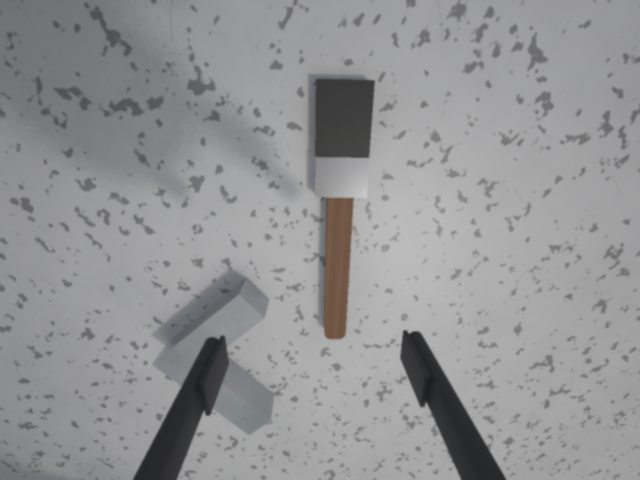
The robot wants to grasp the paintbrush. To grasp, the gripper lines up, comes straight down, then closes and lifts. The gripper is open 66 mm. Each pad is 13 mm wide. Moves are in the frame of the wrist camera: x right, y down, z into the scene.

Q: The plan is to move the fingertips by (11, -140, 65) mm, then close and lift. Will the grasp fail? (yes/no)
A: no
